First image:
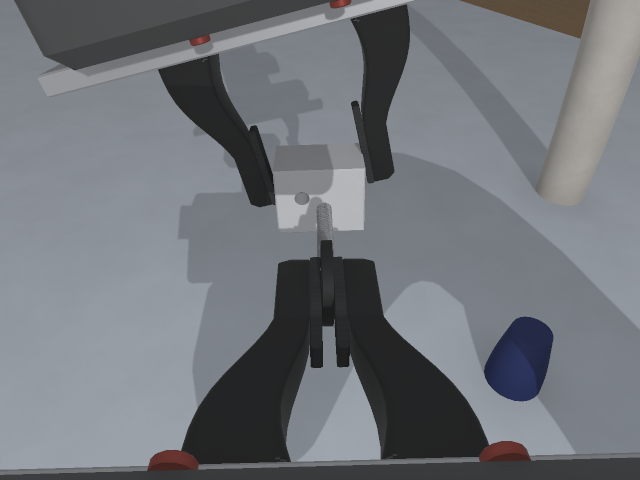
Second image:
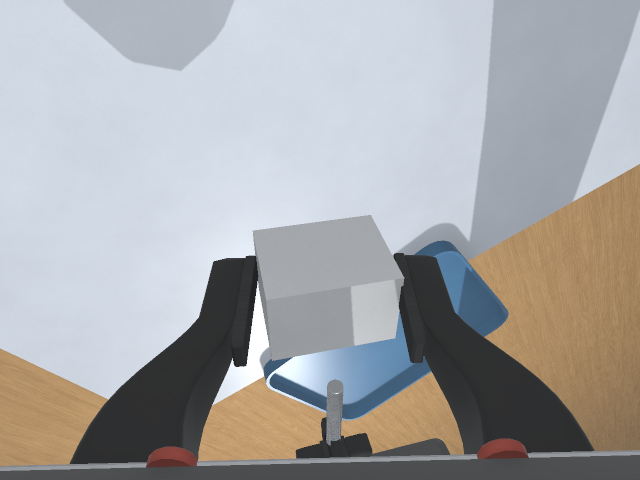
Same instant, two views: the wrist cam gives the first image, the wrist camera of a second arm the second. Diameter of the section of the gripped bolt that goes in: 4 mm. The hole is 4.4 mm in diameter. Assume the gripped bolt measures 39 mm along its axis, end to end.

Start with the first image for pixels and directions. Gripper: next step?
Shift the gripped bolt 6.1 mm left and 6.7 mm away from the camera. Then push it straight in.
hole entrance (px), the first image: [302, 198]
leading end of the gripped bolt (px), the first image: [324, 208]
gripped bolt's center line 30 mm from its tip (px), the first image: [326, 283]
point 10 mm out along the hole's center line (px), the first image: [301, 216]
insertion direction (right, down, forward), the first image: [-0.02, -0.57, 0.82]
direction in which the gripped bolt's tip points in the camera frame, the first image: [-0.02, -0.57, 0.82]
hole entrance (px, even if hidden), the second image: [301, 323]
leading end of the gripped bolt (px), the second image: [335, 386]
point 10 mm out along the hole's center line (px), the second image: [302, 351]
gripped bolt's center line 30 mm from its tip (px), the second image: [333, 451]
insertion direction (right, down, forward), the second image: [0.01, -0.78, -0.62]
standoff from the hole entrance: 16.6 mm
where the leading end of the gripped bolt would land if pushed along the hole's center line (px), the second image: [336, 340]
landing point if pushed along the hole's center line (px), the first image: [323, 178]
